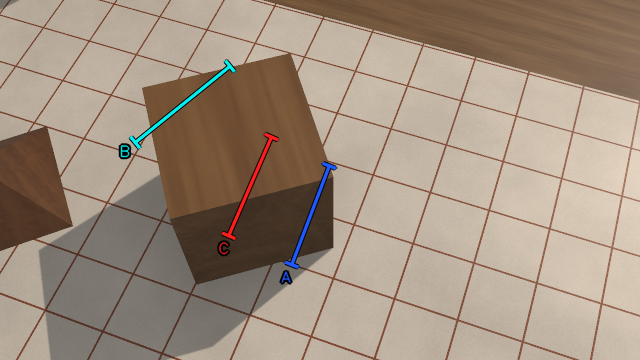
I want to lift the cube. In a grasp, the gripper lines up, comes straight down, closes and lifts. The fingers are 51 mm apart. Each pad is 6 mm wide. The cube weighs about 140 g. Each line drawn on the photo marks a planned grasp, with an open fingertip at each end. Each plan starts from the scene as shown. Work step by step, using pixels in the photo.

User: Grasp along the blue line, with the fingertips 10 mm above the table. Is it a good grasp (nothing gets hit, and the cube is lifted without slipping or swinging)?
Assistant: Open fingertips: (291, 264) and (329, 165)
Way in: clear.
The fingers overlap it by 51 mm from their tips.
They meet a corner or a slope.
That's too steep for friction to hold.
Answer: No

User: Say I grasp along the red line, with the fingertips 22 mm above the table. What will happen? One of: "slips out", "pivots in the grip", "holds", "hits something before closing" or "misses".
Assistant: Open fingertips: (228, 235) and (271, 137)
Way in: a finger hits the cube at (258, 81).
Answer: hits something before closing
